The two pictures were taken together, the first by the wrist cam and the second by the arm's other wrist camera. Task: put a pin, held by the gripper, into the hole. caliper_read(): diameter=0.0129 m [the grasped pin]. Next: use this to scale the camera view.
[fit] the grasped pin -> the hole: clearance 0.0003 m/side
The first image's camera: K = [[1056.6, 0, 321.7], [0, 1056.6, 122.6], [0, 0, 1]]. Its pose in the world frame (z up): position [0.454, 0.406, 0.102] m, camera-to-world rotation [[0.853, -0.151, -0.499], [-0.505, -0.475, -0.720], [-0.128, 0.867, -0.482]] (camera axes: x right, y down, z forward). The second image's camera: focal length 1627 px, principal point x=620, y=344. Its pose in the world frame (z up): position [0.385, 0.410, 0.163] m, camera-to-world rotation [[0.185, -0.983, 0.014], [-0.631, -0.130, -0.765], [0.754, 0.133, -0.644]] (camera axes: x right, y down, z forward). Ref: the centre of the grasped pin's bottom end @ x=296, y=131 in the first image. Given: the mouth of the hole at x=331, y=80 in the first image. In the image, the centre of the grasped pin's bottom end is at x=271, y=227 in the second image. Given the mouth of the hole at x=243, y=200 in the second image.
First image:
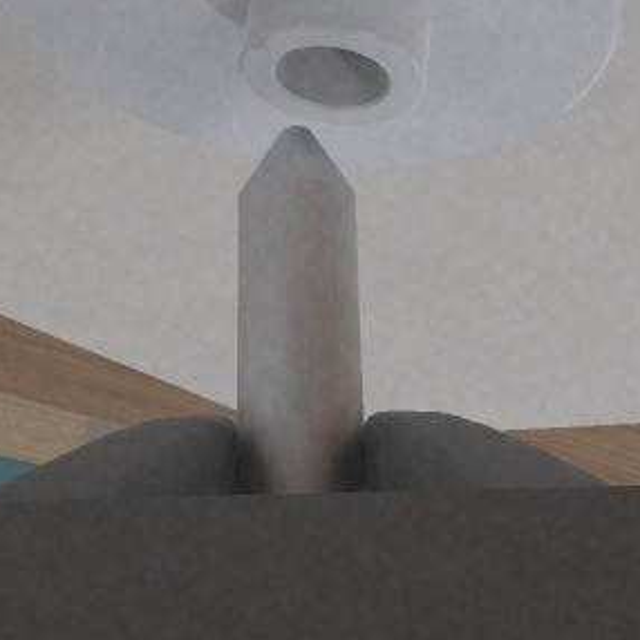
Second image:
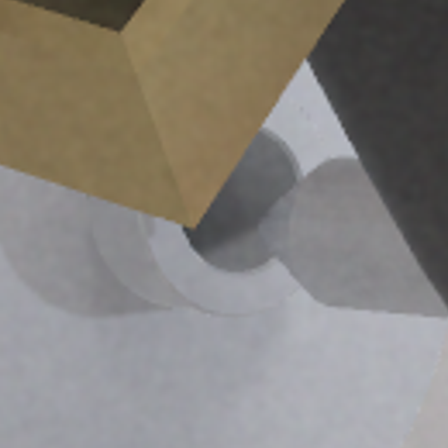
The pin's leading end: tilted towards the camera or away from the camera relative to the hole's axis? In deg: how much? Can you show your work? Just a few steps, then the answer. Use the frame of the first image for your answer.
If it were straight, the pin would be seen about 62° from end-on
It's seen about 68° from end-on
Its back end leans 68 - 62 = 6° away from the camera, so its leading end points towards the camera
Final answer: 6° towards

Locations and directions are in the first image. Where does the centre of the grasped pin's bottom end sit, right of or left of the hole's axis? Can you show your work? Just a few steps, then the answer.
Leading end at x=296, y=131, hole at x=331, y=80
Gap along the axis ≈ 7.6 mm
Pushed straight in, it lands at x=305, y=74
Its miss has a component of 26.4 px left
Scale that way ≈ 8.56 px/mm
Offset = 26.4 / 8.56 = 3.1 mm
Final answer: left

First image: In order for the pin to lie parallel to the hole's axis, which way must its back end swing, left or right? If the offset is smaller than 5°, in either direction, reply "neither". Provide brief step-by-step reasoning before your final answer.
Leading end at x=296, y=131
30 mm back along its center line: x=300, y=403
If it were straight, that would be at x=253, y=393
The difference has a component of 47.4 px right
At about 9.9 px/mm, that's 47.4 / 9.9 = 4.8 mm
Its back end leans asin(4.8 / 30) = 9° that way, so its leading end points left
Final answer: left

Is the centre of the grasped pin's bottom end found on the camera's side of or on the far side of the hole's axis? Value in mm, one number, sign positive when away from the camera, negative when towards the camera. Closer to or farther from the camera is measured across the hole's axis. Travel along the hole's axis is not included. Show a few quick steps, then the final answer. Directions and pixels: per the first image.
The first image: leading end at x=296, y=131, hole at x=331, y=80
The second image: leading end at x=271, y=227, hole at x=243, y=200
Let g be the gap along the axis, d the offset away from the first image's camera, and s the offset to the right in the first image
s ≈ -3.1 mm
In the first image it looks 6.3 mm out along the axis: 0.86 g + 0.52 d + 0.01 s = 6.3
In the second image it looks 2.1 mm across the axis (down is positive): 0.65 d - 0.76 s = 2.1
Solving: g = 7.6 mm, d = -0.4 mm
Final answer: -0.4

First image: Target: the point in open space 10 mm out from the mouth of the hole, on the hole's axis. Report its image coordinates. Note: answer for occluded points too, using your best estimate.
x=319, y=155

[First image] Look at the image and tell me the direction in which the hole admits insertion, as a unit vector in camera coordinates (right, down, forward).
[0.13, -0.87, 0.48]

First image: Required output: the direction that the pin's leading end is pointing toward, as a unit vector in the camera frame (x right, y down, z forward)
[-0.02, -0.93, 0.37]

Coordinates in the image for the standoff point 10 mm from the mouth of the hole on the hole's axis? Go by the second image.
x=311, y=208

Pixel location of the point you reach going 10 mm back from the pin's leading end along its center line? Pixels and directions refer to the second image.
x=360, y=234

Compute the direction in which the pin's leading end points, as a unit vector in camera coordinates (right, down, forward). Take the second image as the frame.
[-0.87, -0.09, 0.49]

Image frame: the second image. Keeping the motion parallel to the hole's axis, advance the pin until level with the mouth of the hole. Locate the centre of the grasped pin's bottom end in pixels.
x=220, y=220

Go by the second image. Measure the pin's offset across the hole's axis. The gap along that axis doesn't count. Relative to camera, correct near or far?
Far

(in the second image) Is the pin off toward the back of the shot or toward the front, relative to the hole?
Toward the front
